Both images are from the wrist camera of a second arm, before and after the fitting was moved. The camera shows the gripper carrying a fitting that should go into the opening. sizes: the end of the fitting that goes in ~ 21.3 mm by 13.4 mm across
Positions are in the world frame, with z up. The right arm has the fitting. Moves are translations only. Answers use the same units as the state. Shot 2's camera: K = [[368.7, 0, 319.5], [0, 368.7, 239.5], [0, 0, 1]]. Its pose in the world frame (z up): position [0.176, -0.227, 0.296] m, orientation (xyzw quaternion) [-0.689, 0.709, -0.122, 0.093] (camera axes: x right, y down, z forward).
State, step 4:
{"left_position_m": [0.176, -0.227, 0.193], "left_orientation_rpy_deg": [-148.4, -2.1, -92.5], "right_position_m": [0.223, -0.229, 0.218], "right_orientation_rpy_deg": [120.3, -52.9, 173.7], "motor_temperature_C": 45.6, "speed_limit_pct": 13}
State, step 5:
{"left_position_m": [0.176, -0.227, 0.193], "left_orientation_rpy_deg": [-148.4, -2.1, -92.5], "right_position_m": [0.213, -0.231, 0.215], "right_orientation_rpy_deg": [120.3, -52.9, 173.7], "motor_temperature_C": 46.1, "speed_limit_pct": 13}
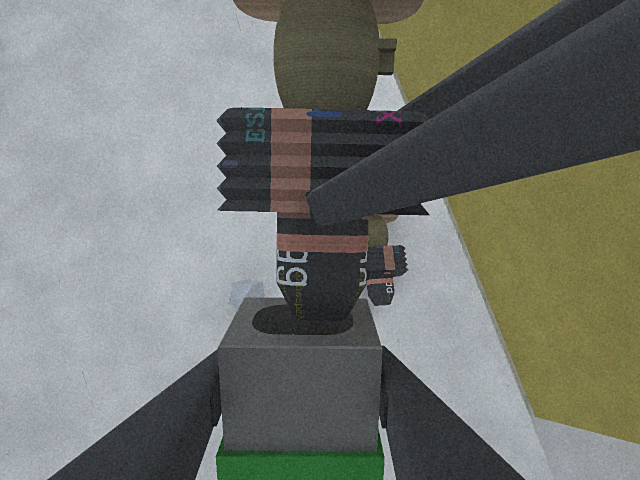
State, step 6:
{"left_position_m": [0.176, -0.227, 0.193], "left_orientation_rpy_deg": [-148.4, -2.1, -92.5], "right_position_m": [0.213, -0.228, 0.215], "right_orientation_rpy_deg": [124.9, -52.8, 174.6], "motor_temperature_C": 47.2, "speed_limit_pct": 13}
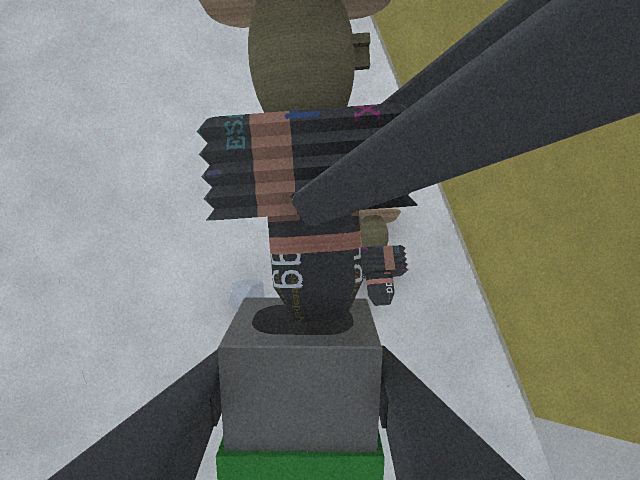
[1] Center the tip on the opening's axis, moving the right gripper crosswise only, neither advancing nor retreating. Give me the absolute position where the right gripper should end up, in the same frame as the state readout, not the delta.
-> [0.213, -0.224, 0.215]
